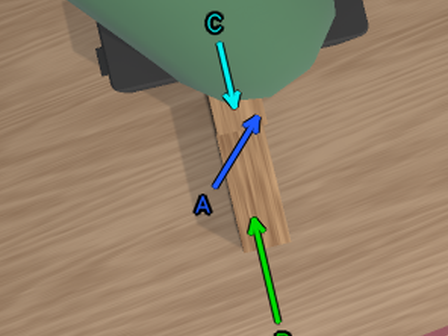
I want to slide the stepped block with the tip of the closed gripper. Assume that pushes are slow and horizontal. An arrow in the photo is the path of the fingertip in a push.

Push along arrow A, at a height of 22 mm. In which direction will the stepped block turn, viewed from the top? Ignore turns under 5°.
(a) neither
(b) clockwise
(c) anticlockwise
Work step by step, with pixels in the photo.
The push goes from (215, 186) to (256, 117).
In the photo, it goes mostly up.
The center of mass is at (242, 140).
The push's line passes through the center of mass.
Pushing up, through the center of mass, slides it with almost no turn.
Answer: a
